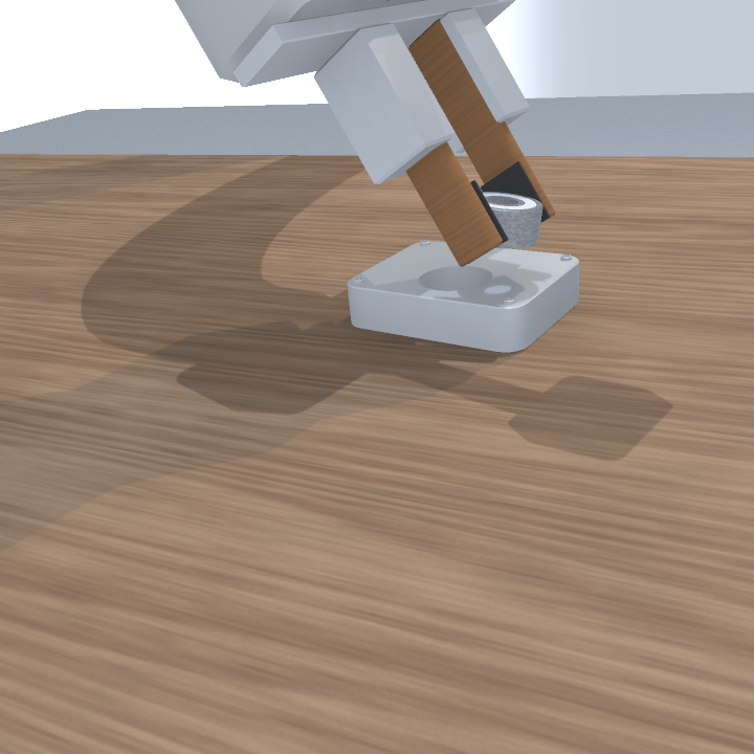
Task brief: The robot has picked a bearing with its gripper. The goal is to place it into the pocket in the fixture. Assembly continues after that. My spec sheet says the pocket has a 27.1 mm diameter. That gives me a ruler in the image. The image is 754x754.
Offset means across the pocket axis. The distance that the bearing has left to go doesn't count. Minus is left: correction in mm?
-15.7 mm
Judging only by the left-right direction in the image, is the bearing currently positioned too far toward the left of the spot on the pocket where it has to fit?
No
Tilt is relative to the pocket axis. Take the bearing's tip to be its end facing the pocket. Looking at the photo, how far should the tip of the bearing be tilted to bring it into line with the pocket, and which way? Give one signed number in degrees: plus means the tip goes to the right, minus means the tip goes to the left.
9°
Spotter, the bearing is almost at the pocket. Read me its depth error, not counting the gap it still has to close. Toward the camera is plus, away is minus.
+10.5 mm
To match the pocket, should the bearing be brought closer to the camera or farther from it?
Farther
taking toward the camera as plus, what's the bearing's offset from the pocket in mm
+10.5 mm
